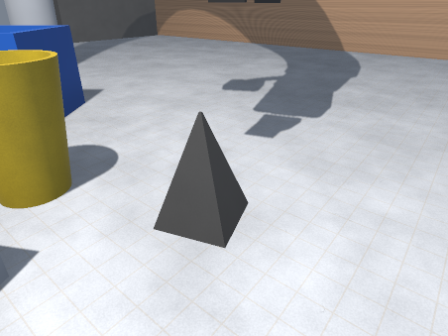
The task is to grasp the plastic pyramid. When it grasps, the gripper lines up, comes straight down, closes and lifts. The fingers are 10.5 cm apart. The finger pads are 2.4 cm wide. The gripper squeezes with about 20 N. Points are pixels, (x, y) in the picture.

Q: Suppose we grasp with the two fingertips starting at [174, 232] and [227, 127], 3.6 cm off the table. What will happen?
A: It's held firmly, and lifts cleanly.
